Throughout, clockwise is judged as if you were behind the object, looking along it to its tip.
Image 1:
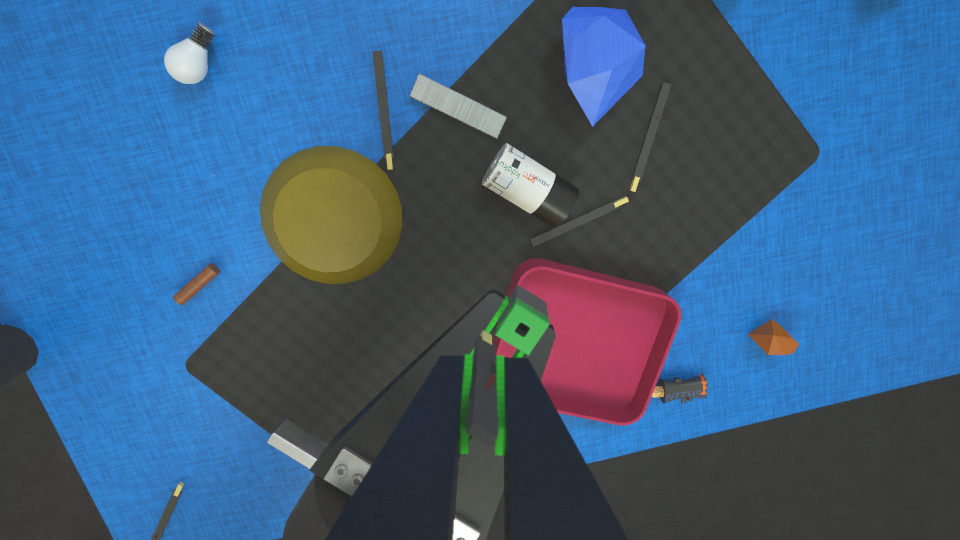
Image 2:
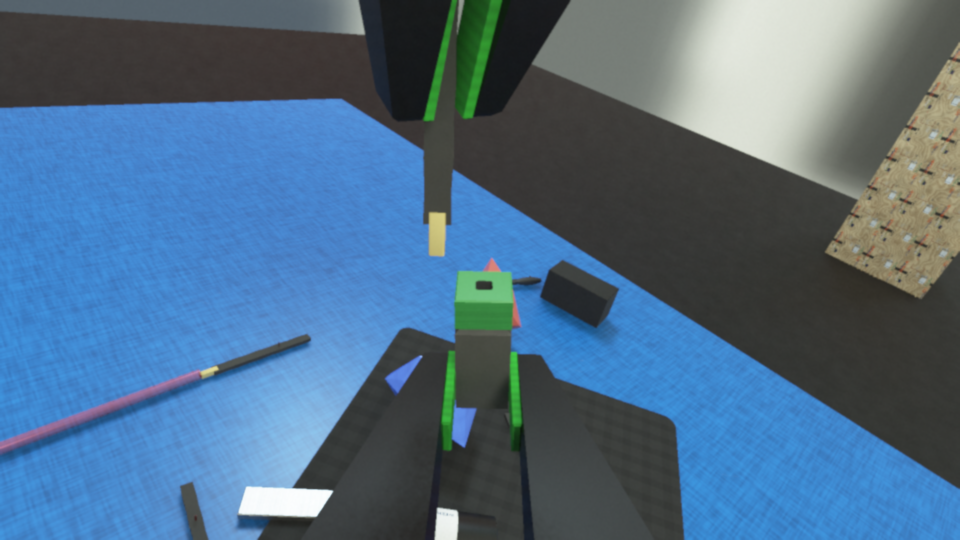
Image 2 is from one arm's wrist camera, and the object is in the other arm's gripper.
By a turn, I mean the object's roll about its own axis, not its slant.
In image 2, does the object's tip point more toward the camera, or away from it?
away

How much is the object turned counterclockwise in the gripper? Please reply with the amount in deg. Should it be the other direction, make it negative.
-28
